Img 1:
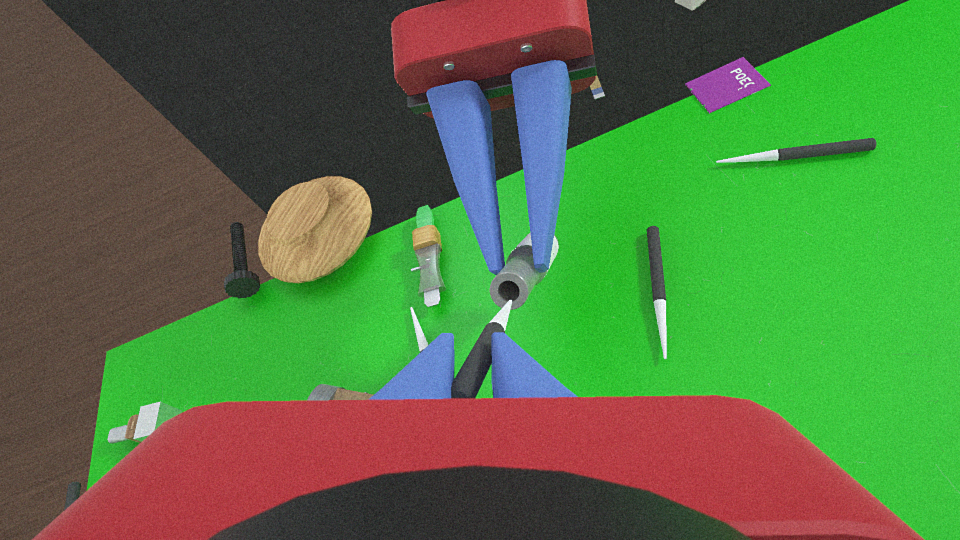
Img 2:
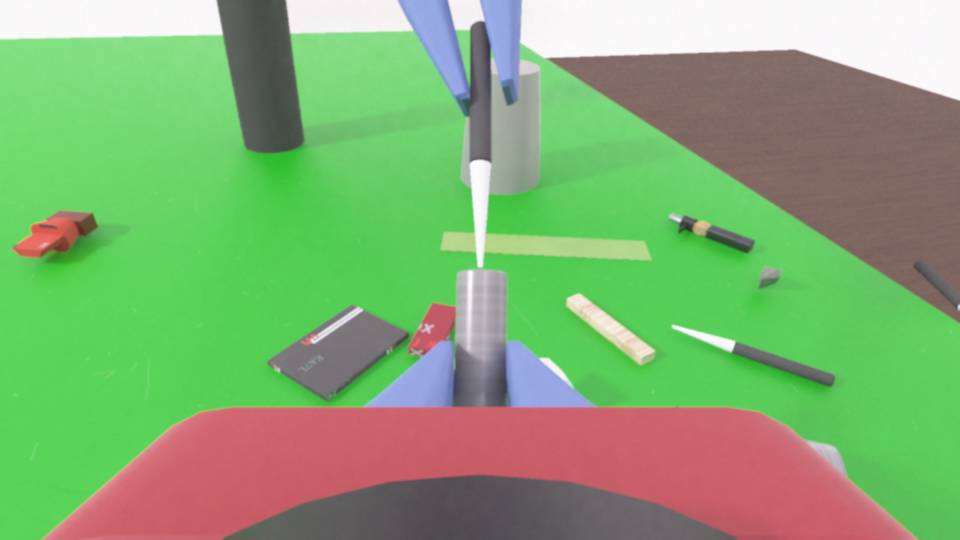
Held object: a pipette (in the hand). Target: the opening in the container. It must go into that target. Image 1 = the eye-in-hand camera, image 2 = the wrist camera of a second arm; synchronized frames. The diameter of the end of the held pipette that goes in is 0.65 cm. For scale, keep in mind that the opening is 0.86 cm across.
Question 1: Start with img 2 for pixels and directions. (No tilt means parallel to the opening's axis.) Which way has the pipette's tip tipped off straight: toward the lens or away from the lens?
Toward the lens, by 2°.
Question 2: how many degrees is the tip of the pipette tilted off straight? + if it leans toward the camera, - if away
+2°
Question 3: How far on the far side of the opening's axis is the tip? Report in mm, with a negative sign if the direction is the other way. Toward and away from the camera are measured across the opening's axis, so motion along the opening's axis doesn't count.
3.4
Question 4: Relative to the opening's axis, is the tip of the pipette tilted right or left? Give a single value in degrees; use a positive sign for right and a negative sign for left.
1
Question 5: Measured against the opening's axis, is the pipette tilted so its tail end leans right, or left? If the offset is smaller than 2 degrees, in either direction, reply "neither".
neither
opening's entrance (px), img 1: (508, 291)
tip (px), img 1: (510, 301)
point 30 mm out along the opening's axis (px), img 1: (492, 313)
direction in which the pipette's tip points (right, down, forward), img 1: [0.20, -0.24, 0.95]
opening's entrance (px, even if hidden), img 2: (482, 273)
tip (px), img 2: (480, 267)
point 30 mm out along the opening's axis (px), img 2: (484, 178)
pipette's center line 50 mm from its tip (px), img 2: (480, 117)
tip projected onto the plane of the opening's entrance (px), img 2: (480, 275)
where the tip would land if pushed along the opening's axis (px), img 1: (511, 299)
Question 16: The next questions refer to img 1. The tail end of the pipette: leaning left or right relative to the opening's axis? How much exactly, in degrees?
right, 1 degree
